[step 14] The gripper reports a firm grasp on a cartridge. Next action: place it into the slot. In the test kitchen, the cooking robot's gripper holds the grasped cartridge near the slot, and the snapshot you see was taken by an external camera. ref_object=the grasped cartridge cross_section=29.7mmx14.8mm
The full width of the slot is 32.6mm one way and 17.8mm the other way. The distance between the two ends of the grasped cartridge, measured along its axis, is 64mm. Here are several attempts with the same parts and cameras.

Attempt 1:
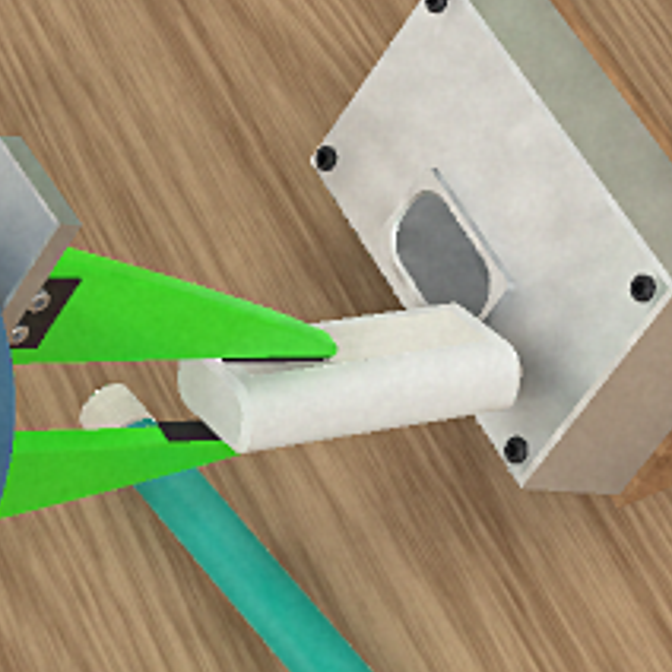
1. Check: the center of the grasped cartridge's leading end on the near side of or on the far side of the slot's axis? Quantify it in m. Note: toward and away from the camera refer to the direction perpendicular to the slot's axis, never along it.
0.0221 m to the near side
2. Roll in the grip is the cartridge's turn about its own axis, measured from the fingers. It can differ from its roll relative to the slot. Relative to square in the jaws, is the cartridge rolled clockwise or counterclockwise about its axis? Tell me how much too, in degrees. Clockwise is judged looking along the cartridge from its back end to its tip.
20° counterclockwise
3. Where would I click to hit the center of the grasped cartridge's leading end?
(484, 354)
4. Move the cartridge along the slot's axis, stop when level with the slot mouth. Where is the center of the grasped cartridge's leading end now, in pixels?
(503, 356)

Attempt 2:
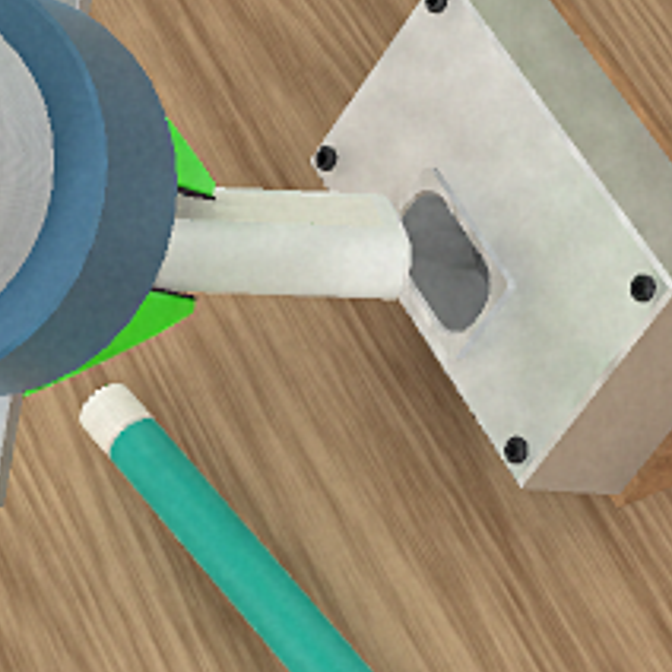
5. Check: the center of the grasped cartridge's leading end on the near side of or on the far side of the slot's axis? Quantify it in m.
0.0036 m to the near side
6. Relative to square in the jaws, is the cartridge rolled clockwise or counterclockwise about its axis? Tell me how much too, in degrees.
24° clockwise
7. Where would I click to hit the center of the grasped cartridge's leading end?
(396, 246)
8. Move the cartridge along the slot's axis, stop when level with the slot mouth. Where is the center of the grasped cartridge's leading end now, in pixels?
(452, 253)

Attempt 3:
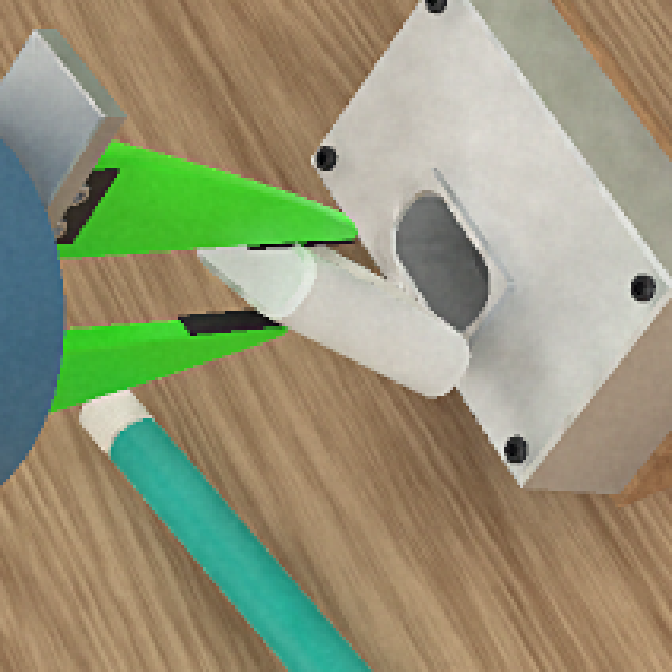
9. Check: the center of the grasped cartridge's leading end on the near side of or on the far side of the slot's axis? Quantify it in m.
0.0081 m to the near side
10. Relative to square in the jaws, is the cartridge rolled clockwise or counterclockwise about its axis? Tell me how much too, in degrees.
14° counterclockwise
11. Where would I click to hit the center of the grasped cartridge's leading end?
(415, 343)
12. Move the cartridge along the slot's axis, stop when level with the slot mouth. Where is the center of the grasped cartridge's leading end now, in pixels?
(456, 347)

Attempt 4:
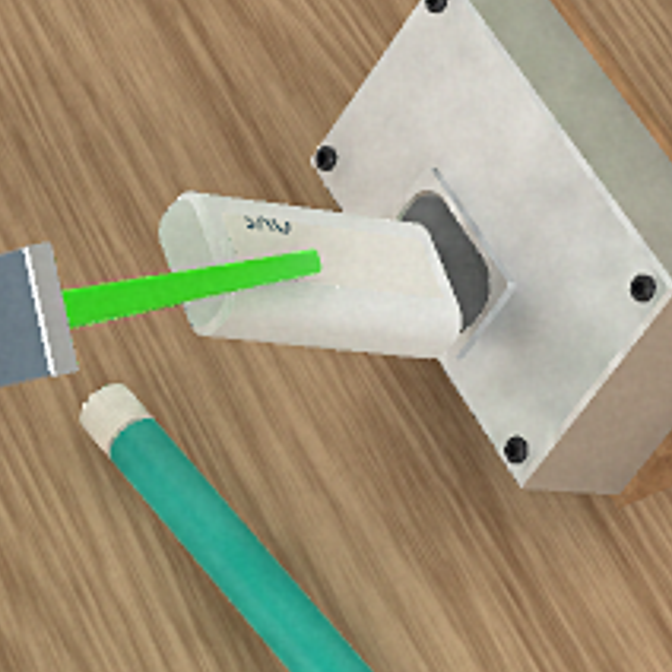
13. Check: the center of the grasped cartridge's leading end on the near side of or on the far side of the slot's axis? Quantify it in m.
0.0082 m to the near side
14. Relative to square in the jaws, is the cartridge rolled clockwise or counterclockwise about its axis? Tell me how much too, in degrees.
25° counterclockwise
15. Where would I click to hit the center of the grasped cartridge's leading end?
(427, 291)
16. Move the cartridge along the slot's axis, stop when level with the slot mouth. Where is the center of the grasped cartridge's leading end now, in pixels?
(462, 295)

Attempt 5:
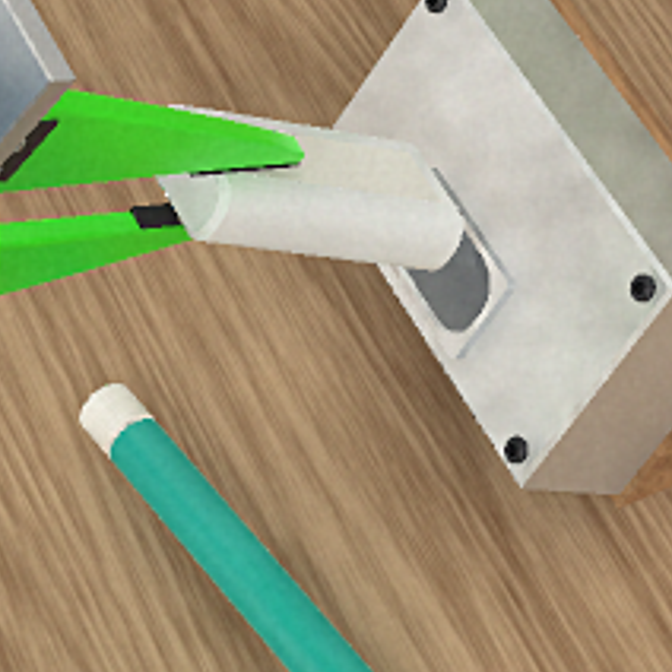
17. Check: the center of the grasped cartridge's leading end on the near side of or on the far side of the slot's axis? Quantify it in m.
0.0159 m to the near side
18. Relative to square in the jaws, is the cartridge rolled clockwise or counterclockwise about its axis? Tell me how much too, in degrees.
10° counterclockwise
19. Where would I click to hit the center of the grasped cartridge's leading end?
(423, 206)
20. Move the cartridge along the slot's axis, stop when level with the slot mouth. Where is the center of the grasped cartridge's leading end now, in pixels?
(499, 217)

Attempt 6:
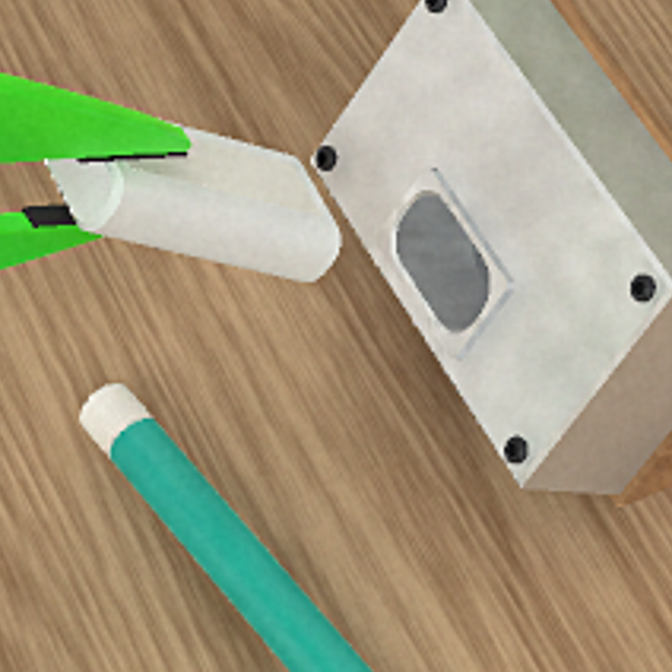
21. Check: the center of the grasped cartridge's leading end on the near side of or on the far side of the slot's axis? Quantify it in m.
0.0072 m to the far side
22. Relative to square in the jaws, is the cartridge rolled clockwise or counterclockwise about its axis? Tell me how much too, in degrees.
0°
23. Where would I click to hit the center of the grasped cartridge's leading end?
(302, 219)
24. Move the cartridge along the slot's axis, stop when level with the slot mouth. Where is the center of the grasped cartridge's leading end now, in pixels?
(419, 235)

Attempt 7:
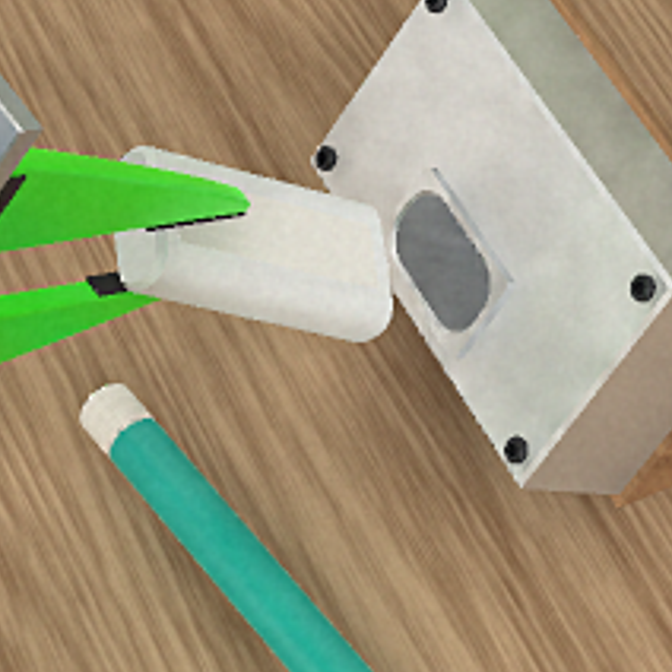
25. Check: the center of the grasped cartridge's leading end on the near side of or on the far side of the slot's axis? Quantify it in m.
0.0037 m to the far side
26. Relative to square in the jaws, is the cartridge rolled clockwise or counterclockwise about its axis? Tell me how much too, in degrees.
21° clockwise
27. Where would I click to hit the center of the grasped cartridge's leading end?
(367, 274)
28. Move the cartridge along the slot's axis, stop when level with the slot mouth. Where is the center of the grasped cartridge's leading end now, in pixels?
(425, 281)

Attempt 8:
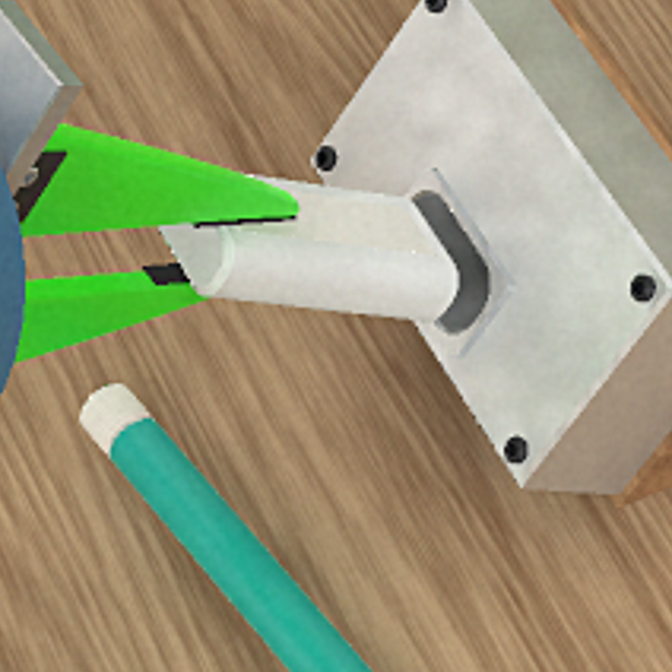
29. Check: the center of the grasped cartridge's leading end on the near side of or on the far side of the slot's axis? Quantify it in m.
0.0000 m
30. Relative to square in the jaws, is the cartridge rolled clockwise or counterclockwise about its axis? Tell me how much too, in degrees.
0°
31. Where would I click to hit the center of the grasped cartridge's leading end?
(420, 259)
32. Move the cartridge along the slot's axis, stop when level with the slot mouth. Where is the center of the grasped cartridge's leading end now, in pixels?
(439, 262)
